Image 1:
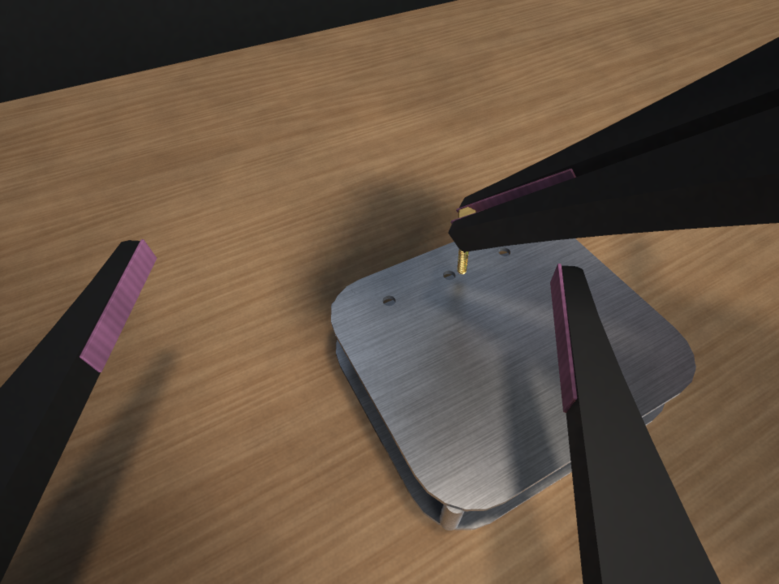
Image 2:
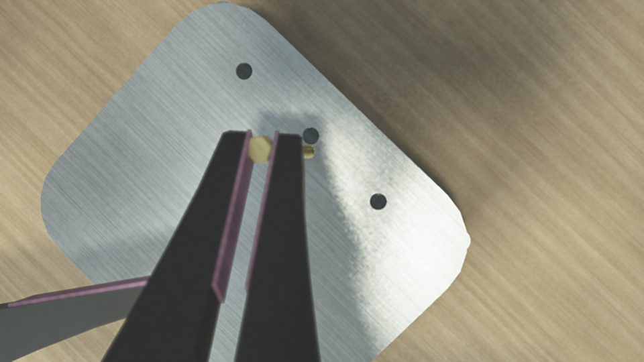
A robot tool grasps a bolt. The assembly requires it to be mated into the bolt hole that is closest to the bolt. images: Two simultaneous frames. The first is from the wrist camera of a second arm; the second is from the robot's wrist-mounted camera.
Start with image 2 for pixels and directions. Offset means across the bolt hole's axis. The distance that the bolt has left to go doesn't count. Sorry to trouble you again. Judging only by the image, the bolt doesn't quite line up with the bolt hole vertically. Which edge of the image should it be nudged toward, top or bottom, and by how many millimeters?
Top, 4 mm
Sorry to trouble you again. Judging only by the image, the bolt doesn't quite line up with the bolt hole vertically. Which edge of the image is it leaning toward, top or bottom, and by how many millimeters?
Bottom, 4 mm
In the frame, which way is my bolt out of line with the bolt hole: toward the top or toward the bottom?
bottom
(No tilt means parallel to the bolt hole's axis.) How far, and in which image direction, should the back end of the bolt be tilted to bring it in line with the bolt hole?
11° to the right
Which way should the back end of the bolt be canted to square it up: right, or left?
It should be canted right.
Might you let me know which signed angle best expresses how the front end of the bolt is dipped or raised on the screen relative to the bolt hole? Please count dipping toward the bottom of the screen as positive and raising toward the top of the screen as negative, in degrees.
+2°
